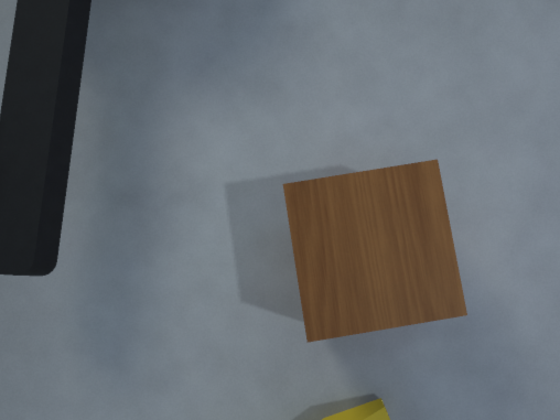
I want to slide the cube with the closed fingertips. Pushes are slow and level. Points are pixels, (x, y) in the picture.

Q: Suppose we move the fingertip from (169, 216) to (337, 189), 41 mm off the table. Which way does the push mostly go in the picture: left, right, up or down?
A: right

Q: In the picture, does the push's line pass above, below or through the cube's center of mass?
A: Above it

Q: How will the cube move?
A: It slides, and turns clockwise by about 35° (seen from above).
